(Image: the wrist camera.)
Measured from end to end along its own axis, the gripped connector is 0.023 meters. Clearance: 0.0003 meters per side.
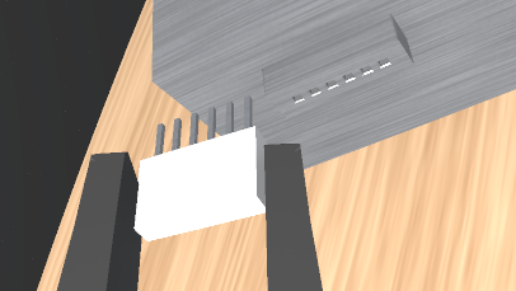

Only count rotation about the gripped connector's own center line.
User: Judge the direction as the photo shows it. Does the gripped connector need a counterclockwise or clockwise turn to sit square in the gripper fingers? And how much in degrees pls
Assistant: clockwise, 20°
